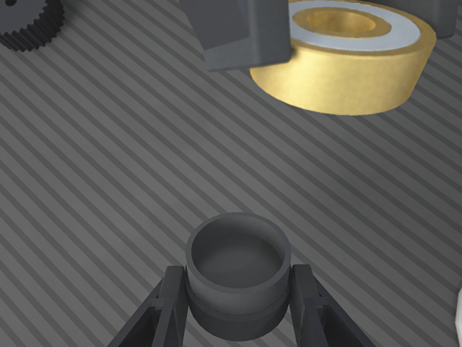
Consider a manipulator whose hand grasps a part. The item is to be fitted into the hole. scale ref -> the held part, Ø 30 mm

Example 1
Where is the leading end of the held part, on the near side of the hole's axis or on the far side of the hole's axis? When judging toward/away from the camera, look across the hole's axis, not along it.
Near side

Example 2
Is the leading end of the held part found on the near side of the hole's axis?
Yes

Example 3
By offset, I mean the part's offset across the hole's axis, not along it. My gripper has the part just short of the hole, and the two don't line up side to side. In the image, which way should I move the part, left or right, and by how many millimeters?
Left, 18.4 mm

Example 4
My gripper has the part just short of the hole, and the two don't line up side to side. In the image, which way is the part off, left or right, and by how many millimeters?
Right, 18.4 mm

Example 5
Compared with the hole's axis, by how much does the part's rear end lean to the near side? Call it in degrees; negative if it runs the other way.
9.4

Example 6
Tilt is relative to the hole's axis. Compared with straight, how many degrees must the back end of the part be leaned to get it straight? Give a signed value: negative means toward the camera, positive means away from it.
+9.4°

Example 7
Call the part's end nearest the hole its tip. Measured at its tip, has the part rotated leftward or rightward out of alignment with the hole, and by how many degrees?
Leftward, 3.4°

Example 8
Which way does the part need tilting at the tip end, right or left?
Right
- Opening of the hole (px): [238, 247]
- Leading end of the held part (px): [327, 71]
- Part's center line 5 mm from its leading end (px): [334, 45]
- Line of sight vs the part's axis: 66.1 deg
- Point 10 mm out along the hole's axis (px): [237, 224]
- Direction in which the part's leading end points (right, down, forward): [-0.02, 0.72, 0.70]
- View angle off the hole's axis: 41.8 deg
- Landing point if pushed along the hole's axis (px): [295, 268]
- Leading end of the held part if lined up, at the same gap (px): [237, 62]
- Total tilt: 10.0 deg
